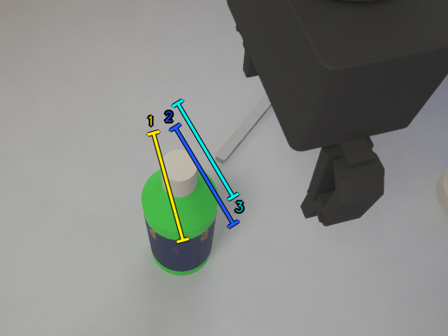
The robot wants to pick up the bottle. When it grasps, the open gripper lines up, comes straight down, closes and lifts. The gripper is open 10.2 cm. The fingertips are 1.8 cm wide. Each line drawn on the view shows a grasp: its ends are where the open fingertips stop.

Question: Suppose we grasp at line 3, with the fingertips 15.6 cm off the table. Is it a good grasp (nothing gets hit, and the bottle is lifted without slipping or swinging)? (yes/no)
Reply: no
